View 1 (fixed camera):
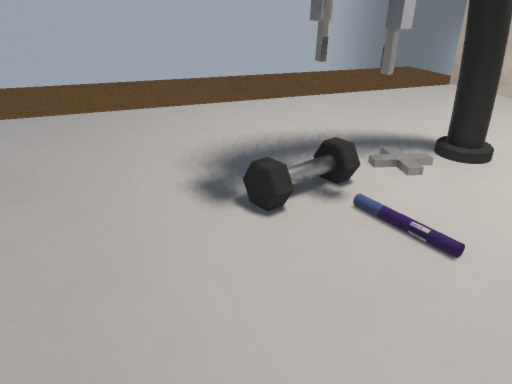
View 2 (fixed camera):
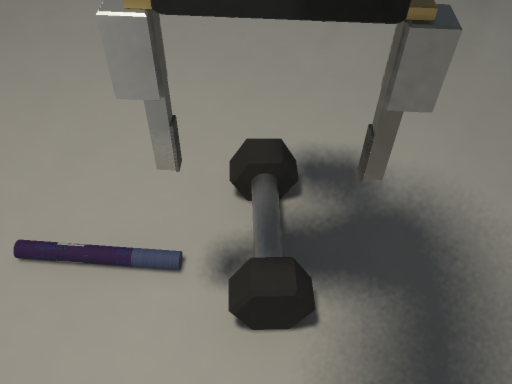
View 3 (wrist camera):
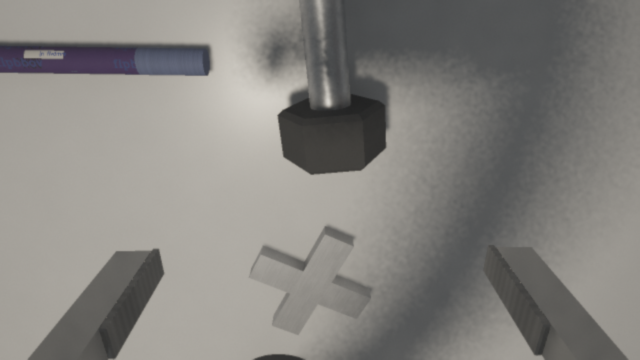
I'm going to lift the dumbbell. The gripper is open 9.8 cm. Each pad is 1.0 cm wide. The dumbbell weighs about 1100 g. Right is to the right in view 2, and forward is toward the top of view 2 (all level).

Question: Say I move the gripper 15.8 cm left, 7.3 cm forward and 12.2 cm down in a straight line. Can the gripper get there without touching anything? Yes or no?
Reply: Yes
